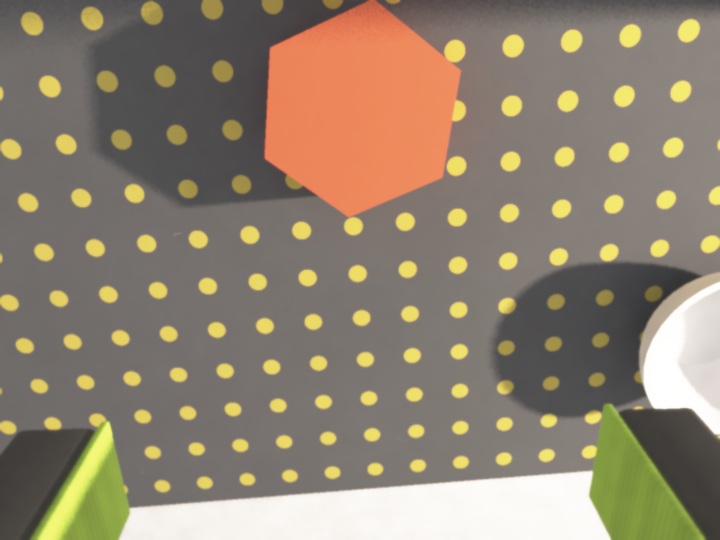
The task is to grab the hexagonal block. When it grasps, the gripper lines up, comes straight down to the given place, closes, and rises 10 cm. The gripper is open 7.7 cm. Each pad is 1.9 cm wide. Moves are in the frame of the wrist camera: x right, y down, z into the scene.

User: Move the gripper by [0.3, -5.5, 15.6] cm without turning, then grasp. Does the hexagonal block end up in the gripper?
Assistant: No.

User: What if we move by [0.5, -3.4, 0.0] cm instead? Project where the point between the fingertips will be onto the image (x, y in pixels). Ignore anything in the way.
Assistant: [391, 247]

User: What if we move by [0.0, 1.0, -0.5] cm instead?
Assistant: [359, 533]

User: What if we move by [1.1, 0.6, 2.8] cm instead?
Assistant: [409, 445]

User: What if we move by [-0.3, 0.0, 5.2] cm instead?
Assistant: [345, 392]

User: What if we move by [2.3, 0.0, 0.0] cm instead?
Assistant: [500, 459]

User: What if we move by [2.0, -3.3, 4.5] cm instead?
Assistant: [444, 262]
